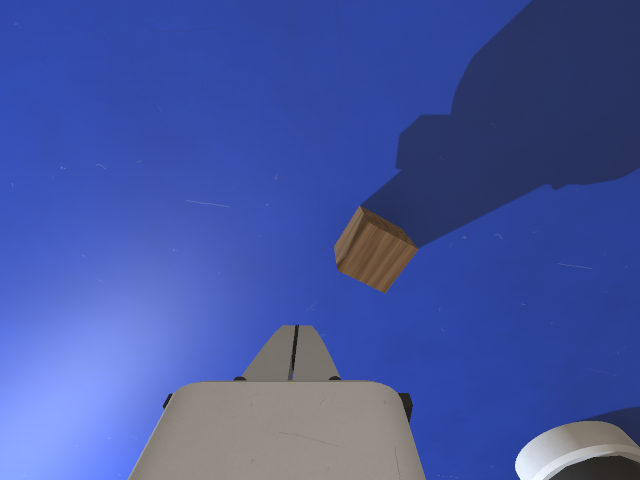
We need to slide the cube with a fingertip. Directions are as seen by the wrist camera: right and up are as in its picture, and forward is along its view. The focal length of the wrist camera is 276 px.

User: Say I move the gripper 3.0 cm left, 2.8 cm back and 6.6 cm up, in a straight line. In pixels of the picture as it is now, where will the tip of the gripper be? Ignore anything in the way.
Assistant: [224, 202]

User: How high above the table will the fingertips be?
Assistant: 2.2 cm

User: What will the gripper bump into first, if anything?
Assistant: Nothing
